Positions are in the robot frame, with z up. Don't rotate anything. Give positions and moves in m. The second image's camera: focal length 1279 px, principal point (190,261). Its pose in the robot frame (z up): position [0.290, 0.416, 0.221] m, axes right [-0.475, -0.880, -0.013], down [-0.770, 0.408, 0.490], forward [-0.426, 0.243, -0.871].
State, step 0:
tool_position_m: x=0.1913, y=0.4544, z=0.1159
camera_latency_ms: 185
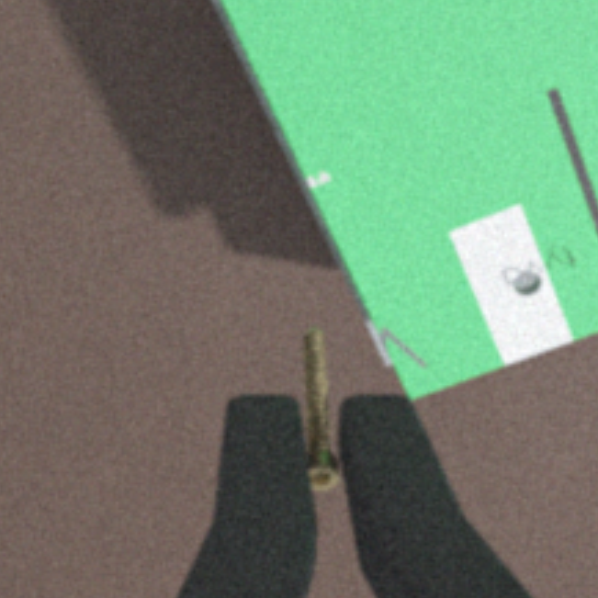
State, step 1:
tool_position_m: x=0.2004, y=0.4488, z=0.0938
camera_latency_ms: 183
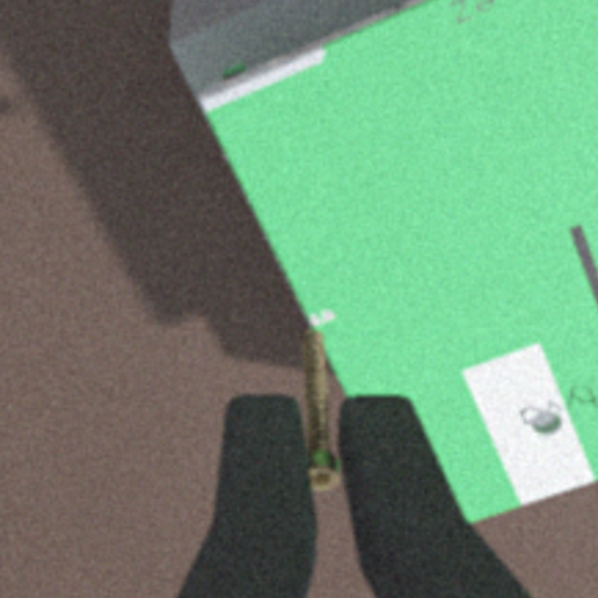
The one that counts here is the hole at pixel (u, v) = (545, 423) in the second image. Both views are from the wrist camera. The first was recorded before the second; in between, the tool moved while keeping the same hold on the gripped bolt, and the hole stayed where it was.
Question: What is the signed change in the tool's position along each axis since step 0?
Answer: x=0.0091, y=-0.0056, z=-0.0221
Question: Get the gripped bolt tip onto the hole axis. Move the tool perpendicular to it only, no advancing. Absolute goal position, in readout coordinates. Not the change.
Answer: x=0.1687, y=0.4262, z=0.0938
